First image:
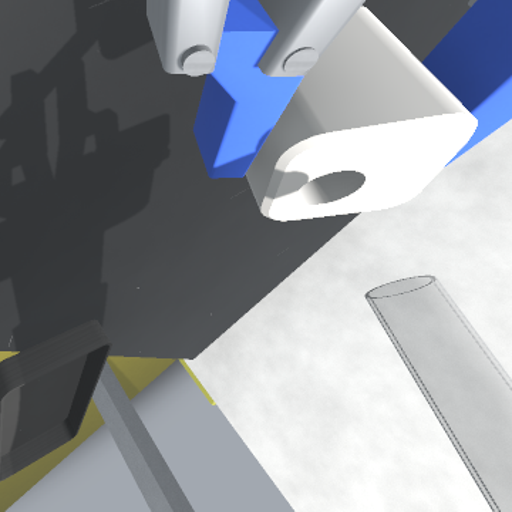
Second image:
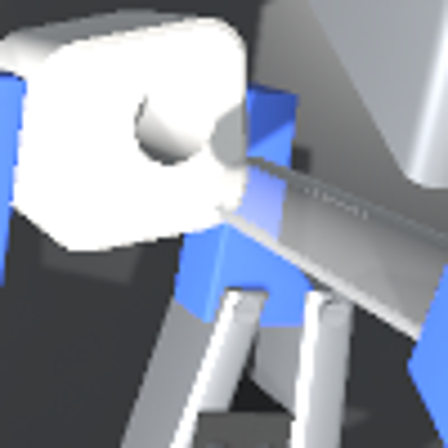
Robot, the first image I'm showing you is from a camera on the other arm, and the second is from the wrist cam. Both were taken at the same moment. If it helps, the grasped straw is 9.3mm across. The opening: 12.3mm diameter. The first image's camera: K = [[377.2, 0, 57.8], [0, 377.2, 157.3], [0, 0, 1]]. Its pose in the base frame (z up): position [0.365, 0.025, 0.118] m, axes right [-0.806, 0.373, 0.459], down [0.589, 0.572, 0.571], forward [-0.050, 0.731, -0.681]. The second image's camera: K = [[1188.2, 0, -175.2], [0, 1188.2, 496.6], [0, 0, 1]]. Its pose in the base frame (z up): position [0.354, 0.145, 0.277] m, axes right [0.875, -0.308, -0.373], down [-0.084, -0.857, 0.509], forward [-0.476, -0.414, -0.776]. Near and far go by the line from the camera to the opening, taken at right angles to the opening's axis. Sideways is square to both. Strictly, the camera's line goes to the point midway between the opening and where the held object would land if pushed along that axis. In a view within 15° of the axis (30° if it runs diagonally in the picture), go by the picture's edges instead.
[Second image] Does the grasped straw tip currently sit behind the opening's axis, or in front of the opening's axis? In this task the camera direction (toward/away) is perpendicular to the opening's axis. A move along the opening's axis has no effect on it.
Behind

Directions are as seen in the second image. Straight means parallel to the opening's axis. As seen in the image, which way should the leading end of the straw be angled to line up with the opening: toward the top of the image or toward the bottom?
bottom

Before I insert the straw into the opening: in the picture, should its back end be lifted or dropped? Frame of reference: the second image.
Lifted

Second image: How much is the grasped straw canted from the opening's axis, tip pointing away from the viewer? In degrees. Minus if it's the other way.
+3.7

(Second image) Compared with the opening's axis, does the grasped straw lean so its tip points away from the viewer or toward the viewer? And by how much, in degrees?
Away, 3.7°
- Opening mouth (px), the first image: (329, 188)
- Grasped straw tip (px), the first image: (399, 287)
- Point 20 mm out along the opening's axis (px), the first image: (385, 288)
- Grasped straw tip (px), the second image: (249, 192)
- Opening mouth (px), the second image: (174, 122)
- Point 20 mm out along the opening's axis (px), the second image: (228, 140)
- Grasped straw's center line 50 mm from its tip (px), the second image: (432, 287)
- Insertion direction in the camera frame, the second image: [-0.09, -0.41, 0.91]
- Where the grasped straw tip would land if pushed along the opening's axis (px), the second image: (187, 166)
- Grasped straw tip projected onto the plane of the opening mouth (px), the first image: (331, 170)
